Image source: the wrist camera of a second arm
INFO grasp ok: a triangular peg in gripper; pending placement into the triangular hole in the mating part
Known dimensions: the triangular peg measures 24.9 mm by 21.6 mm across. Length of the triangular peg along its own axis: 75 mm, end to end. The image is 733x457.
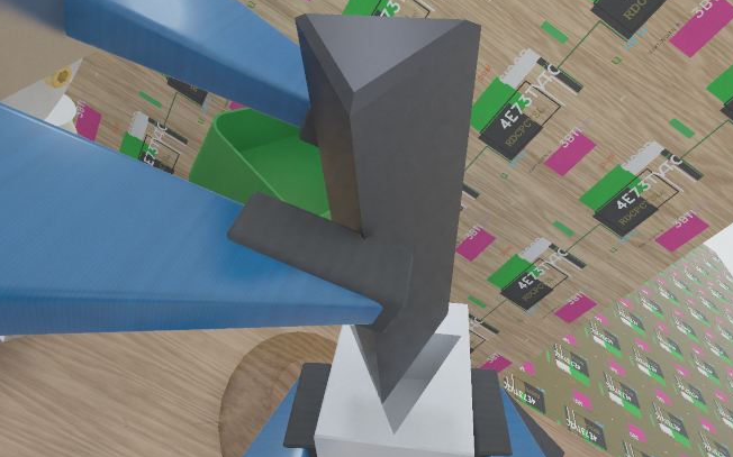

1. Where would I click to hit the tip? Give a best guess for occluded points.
[392, 339]
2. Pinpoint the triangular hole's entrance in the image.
[401, 360]
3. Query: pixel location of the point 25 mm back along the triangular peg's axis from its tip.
[389, 278]
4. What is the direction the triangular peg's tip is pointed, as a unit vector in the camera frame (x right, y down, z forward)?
[0.02, 0.76, 0.65]
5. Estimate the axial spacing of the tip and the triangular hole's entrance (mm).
12.9
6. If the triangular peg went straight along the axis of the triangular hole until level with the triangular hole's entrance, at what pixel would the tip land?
[392, 371]
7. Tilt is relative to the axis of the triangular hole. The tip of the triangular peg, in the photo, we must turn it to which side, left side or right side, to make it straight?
left
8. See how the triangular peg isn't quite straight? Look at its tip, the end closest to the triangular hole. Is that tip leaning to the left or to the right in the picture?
Right
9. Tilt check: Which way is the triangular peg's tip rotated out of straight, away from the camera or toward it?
The tip is rotated 10° away from the camera.
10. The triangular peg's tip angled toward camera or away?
away
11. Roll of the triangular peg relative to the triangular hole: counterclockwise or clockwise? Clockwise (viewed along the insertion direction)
Clockwise
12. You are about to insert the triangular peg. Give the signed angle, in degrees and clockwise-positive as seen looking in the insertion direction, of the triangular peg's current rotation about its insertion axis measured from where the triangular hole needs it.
+2°
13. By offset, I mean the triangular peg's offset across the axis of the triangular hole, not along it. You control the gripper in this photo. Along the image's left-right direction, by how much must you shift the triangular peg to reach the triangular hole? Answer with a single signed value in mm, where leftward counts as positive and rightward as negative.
-2.4 mm
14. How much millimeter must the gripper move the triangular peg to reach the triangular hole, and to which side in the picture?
2.4 mm to the right
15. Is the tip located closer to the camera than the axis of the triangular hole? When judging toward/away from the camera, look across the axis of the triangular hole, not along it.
Yes
